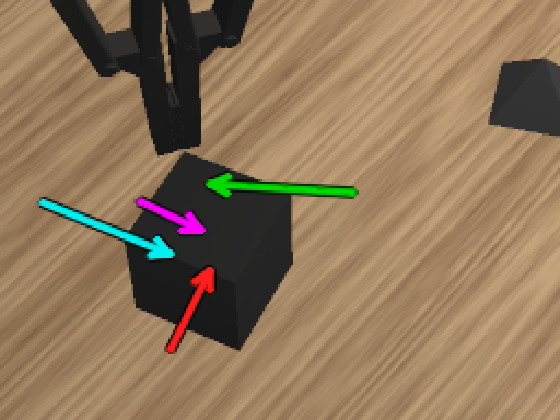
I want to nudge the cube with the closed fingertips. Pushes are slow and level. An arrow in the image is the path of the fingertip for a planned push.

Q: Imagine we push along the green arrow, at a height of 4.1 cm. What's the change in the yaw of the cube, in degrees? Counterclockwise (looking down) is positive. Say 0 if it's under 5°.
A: 37
